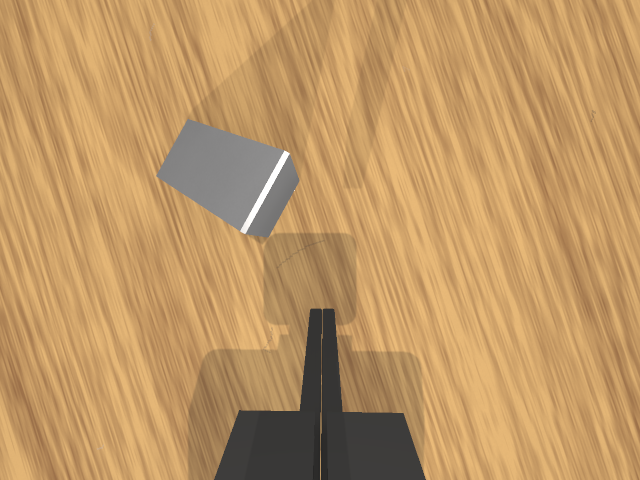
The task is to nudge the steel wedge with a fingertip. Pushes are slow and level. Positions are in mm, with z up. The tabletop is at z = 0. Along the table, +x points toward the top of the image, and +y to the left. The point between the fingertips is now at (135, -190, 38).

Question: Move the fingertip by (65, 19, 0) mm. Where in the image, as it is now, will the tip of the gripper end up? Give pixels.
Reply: (269, 155)

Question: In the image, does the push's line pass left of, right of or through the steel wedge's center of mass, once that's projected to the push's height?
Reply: Right of it

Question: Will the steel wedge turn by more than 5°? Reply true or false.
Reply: true

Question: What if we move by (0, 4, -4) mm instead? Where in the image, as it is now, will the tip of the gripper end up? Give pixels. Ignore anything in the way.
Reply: (311, 330)

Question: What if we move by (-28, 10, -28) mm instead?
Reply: (299, 381)

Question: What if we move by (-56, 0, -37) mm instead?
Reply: (322, 433)

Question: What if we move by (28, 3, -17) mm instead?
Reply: (315, 255)

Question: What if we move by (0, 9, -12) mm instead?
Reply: (299, 325)

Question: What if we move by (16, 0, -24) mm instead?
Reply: (322, 283)
